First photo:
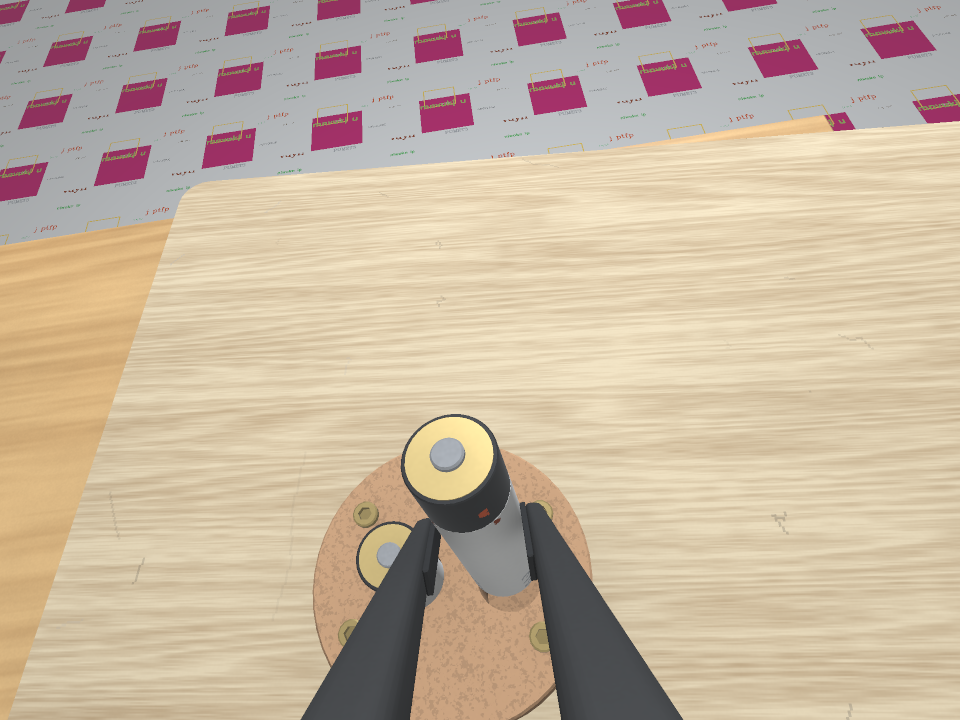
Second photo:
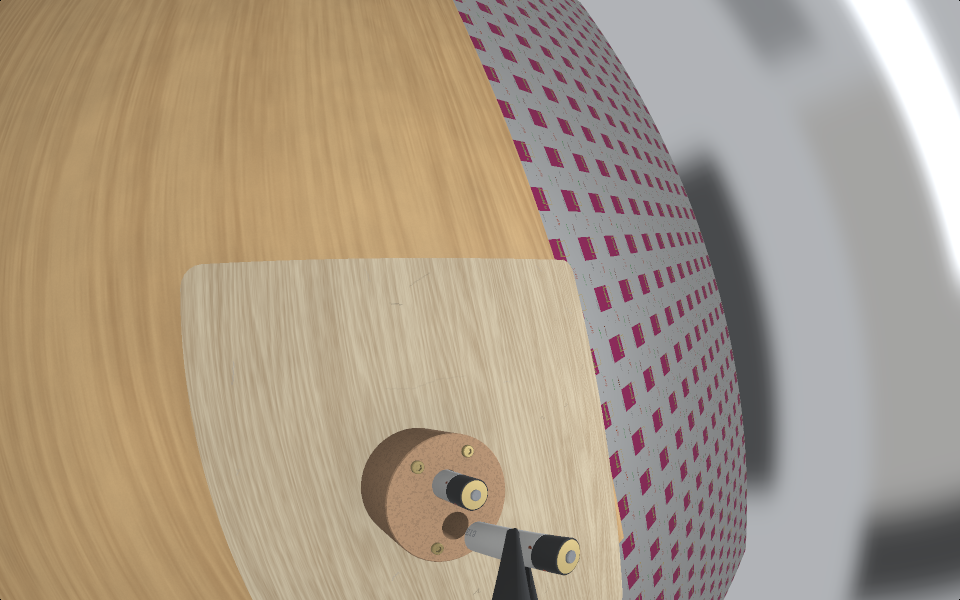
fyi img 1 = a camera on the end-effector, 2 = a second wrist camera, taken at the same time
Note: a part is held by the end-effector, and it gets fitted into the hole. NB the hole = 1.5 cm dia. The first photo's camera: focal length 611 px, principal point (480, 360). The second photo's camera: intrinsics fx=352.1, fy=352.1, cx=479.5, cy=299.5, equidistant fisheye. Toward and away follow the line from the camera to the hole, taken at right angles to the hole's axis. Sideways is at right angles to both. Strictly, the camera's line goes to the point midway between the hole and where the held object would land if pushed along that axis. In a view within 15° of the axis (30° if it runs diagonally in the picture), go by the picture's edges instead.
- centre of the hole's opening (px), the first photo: (509, 577)
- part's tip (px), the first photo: (503, 561)
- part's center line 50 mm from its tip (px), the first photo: (448, 456)
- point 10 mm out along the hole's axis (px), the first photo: (506, 568)
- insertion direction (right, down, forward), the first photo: [0.10, 0.49, 0.86]
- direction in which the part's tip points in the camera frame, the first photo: [0.19, 0.56, 0.81]
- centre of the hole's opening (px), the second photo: (455, 525)
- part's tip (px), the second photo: (476, 536)
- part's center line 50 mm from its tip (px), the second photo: (569, 556)
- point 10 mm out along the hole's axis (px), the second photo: (467, 531)
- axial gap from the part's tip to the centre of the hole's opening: 17.4 mm
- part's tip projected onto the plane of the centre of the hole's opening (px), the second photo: (455, 525)
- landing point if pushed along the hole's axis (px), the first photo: (509, 576)
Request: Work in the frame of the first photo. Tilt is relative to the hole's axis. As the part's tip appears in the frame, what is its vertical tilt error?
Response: Tip tilted down
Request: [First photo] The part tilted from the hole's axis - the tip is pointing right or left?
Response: right
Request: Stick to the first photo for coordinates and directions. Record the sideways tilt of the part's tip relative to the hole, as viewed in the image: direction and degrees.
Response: Right, 4.8°
